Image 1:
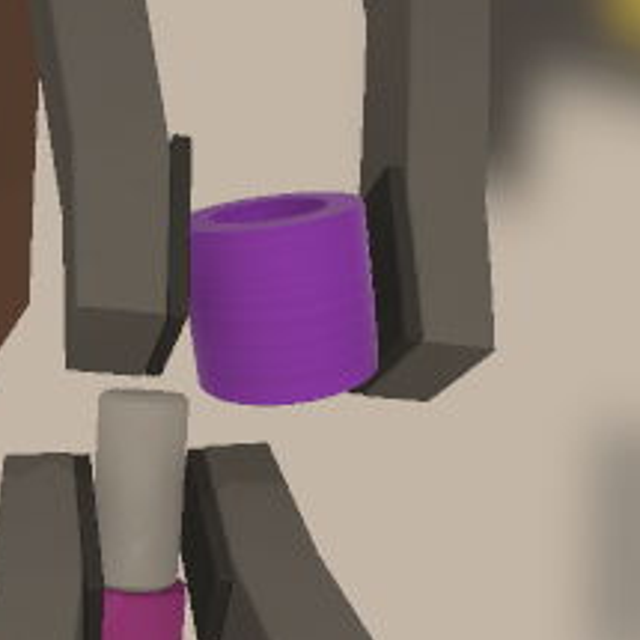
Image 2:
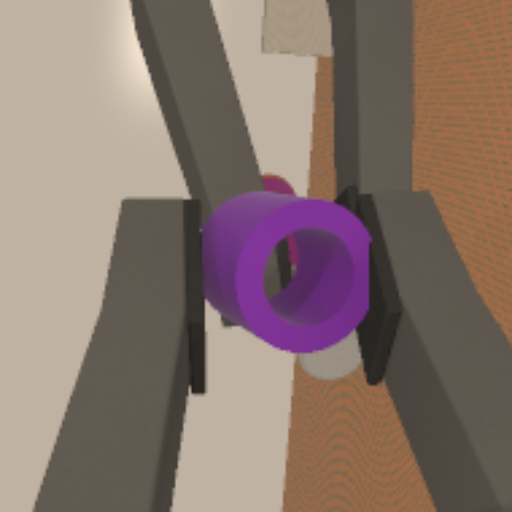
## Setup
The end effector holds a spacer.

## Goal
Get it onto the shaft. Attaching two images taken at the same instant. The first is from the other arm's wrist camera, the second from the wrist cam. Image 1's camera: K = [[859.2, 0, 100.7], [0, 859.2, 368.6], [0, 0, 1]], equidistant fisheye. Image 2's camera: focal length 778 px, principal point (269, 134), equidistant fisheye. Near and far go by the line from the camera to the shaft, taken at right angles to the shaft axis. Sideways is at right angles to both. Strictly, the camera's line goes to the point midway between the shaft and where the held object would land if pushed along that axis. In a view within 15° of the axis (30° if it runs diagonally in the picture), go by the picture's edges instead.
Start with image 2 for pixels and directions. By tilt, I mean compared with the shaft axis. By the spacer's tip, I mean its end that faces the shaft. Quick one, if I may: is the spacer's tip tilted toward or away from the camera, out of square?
Away

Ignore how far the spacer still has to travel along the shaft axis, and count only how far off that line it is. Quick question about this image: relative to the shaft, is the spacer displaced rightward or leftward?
It's displaced leftward.

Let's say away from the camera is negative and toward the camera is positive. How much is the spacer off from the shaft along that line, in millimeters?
+27.1 mm

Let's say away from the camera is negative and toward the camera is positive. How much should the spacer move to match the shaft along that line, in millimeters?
-27.1 mm

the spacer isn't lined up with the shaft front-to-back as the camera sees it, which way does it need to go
back, away from the camera

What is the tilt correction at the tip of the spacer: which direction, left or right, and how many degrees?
Right, 18.2°

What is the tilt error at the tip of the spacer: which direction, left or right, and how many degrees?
Left, 18.2°
